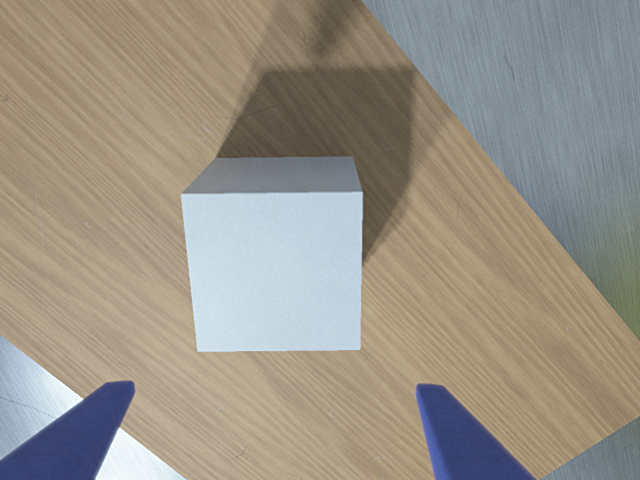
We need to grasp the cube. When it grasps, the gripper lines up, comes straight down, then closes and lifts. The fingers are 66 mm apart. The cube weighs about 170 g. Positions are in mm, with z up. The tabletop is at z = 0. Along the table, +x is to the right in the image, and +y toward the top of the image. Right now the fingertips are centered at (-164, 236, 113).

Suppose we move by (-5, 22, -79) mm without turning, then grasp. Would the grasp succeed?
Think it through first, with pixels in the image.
Open fingertips: (187, 203) and (369, 205)
Their height above the table: 34 mm
Way in: clear.
The fingers overlap it by 23 mm from their tips.
Width at the pads: 56 mm
Once gripped, the pads press on it head-on.
Weight: about 170 g
Center of mass: (281, 245), 18 mm horizontally from the middle of where it's gripped
The pads can hold that.
Answer: Yes.

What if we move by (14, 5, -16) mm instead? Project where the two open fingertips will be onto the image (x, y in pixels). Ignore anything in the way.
(206, 334) and (460, 337)

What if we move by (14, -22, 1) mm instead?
(200, 464) and (467, 466)

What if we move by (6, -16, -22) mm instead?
(189, 388) and (422, 390)
